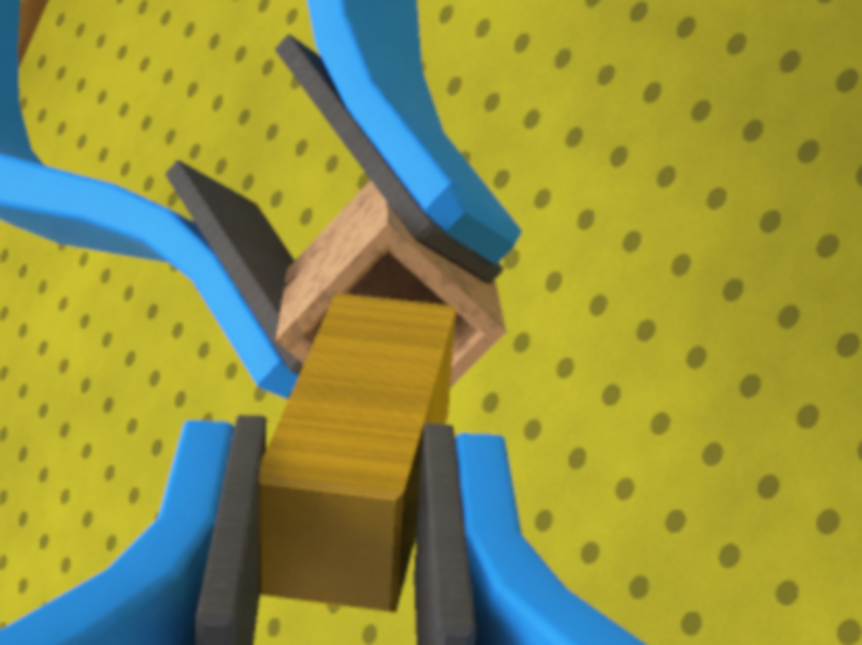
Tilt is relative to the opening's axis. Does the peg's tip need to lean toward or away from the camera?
It needs to lean away from the camera.

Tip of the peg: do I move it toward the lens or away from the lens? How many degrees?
Away from the lens, 6°

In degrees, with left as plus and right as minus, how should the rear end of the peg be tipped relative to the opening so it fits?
-10°

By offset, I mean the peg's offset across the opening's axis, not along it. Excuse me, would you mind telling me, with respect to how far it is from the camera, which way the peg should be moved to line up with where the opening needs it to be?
Farther from the camera

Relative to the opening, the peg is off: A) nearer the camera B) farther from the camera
A
